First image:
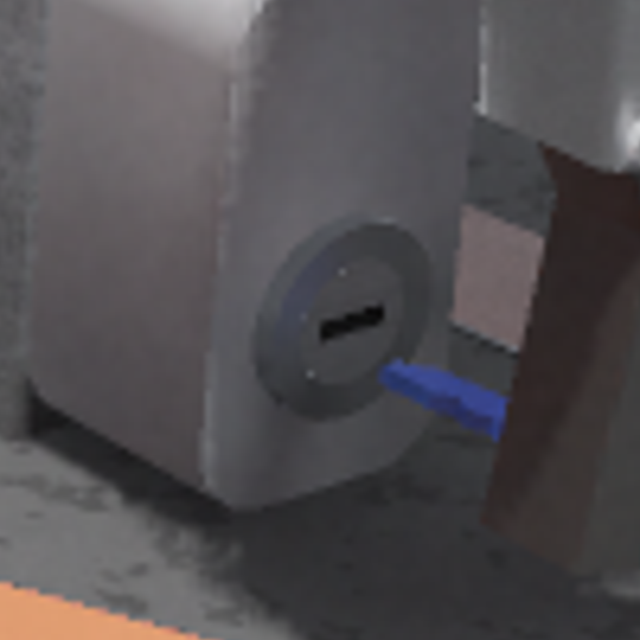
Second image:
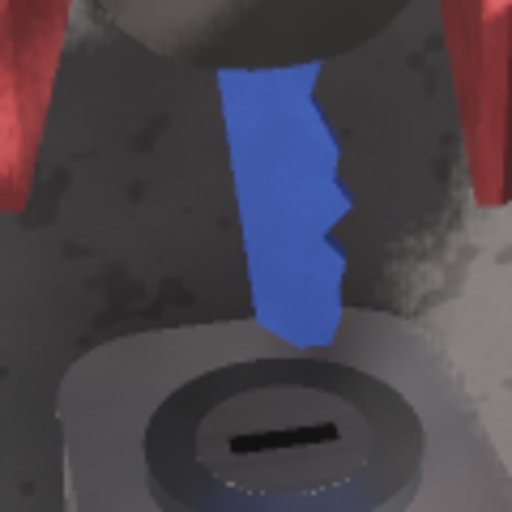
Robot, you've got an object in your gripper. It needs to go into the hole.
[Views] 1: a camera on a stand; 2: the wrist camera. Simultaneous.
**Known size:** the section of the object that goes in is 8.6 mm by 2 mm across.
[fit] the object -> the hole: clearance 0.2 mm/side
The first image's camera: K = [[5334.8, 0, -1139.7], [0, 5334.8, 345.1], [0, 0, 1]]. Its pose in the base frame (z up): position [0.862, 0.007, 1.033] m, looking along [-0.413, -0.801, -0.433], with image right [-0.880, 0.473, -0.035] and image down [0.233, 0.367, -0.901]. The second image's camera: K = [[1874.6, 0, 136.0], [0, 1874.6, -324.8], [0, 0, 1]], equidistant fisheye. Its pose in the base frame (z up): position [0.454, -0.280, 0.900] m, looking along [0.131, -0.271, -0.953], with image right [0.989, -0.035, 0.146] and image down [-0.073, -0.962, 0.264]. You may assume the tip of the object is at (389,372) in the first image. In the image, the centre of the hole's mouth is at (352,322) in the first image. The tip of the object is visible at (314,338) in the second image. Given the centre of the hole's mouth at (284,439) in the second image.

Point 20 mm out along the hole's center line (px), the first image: (485,391)
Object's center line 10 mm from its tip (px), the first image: (464,404)
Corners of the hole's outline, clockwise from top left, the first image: (321,322), (385,302), (383,323), (319,342)
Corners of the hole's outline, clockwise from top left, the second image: (227,437), (334,422), (341,440), (232,455)
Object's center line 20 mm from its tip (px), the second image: (286,132)
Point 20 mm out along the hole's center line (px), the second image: (283,240)
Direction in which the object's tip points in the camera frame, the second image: [0.15, 0.94, 0.29]
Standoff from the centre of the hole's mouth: 9 mm
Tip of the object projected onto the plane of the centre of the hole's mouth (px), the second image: (314,423)
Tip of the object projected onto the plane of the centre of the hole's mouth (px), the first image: (330,341)
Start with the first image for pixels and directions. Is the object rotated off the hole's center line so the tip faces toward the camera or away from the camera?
Toward
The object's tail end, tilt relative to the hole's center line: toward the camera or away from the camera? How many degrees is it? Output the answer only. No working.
Away, 5.4°
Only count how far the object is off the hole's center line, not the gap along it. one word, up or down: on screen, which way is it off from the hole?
down
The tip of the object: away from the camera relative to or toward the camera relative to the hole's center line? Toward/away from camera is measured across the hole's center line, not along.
Toward
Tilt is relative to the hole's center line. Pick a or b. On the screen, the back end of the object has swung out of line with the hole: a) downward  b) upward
b
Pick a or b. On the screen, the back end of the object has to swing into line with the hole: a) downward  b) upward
a
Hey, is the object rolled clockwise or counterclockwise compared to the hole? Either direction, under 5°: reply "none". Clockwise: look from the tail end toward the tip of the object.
Clockwise
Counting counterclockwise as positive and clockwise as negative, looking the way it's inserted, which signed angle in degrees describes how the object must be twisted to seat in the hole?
12.2°
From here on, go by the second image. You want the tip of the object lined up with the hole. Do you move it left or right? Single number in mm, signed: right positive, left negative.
-2
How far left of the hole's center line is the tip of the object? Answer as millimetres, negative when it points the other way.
-2
